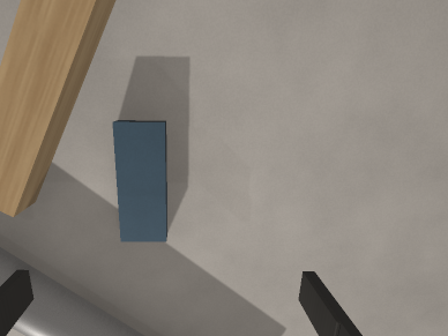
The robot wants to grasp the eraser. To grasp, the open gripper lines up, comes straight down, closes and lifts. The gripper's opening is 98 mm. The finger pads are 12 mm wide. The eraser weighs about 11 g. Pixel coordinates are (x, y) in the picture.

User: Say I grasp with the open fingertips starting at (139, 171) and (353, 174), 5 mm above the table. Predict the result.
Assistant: A finger hits the eraser on the way in.
